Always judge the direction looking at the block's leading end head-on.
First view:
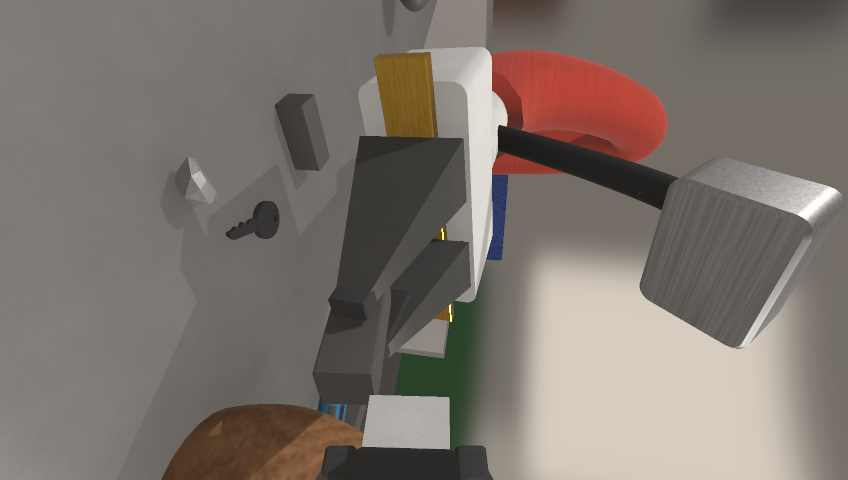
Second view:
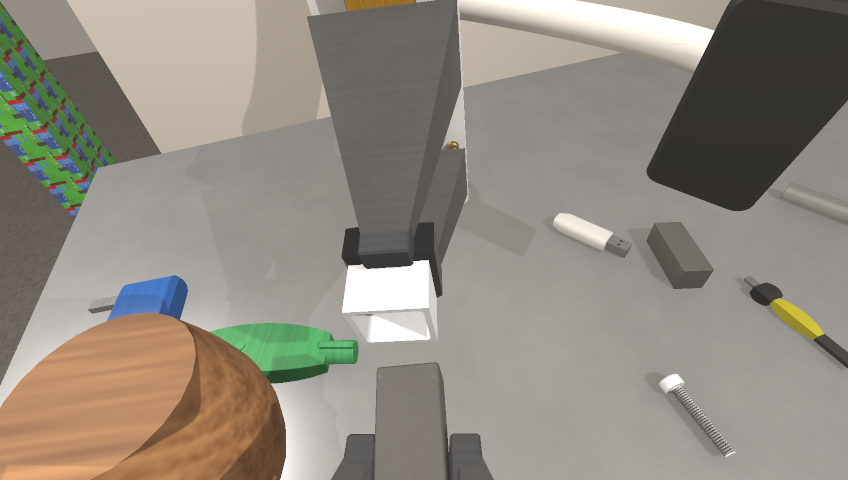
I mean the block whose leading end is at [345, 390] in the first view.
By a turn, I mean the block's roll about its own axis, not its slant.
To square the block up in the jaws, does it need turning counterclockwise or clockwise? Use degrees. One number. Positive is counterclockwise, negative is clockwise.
6
